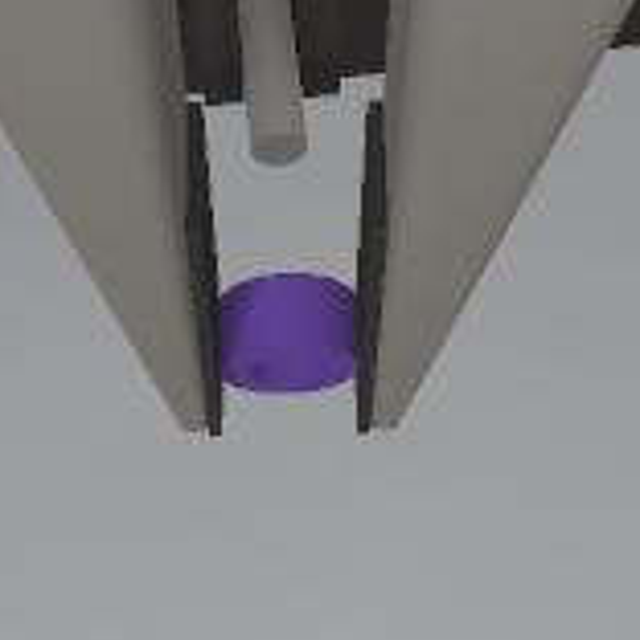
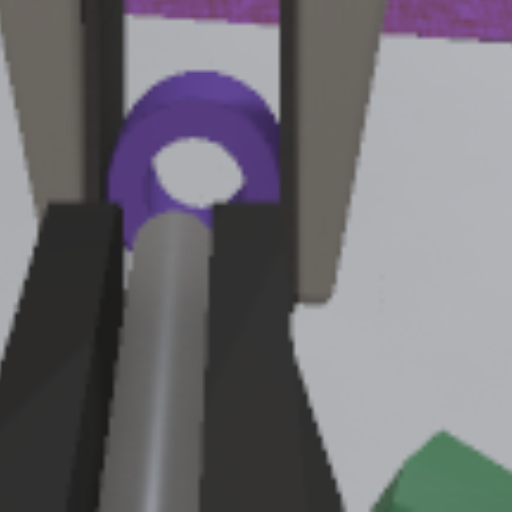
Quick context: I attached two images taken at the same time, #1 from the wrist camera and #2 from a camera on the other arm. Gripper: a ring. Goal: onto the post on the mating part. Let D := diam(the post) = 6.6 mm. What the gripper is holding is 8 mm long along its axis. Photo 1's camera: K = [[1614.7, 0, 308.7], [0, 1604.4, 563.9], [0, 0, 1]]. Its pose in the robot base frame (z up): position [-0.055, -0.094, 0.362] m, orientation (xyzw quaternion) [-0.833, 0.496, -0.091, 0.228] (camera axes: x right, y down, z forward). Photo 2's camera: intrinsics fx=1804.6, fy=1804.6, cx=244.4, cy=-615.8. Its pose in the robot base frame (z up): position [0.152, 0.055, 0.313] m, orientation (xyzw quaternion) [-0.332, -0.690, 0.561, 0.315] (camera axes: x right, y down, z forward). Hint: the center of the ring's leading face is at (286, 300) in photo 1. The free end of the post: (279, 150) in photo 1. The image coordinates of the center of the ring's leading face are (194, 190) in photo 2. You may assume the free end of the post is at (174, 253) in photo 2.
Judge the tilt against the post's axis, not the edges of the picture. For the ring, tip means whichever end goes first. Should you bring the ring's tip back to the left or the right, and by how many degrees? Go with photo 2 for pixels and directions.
The right, 3.3°
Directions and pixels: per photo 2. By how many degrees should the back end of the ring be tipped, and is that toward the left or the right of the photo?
3.3°, toward the left.
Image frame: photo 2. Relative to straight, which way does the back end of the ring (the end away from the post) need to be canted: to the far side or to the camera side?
Camera side
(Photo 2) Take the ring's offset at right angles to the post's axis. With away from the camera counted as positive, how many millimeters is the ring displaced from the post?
2.9 mm
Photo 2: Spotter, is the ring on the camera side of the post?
No
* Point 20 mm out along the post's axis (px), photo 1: (297, 305)
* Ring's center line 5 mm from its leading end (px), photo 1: (288, 341)
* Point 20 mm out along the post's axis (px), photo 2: (183, 144)
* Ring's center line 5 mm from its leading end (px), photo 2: (198, 170)
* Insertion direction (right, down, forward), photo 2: [0.00, 0.00, -1.00]
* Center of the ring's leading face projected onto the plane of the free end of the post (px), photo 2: (187, 292)
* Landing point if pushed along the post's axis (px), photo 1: (271, 165)
